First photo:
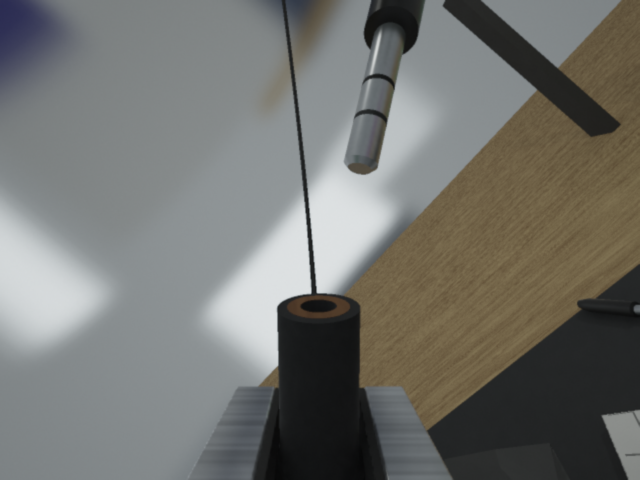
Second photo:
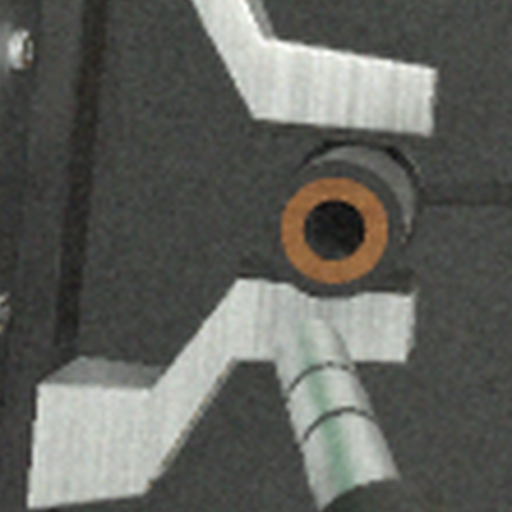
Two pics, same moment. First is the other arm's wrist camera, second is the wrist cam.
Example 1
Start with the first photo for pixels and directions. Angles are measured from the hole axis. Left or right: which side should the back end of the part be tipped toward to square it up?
Left
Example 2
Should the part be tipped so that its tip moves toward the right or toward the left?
Its tip should move toward the right.
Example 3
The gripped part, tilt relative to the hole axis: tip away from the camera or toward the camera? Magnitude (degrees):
Toward, 18°
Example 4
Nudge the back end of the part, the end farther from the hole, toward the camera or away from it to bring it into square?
Toward the camera
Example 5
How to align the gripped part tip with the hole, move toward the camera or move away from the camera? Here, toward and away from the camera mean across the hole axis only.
Toward
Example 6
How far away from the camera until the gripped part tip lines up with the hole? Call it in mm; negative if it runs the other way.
-1.2
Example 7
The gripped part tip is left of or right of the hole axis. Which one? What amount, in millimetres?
Right, 7.6 mm
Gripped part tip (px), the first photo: (359, 169)
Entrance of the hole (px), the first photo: (318, 305)
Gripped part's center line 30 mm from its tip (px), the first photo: (390, 34)
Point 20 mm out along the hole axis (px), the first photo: (317, 199)
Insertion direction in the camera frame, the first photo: [0.01, 0.99, 0.11]
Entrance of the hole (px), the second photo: (334, 230)
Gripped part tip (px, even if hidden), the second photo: (307, 347)
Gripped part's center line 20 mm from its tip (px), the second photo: (350, 467)
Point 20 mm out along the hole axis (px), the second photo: (314, 255)
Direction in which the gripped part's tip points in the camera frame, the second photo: [-0.30, -0.26, 0.92]
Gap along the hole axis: 25.5 mm
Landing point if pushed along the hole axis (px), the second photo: (334, 298)
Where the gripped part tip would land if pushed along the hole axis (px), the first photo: (358, 304)
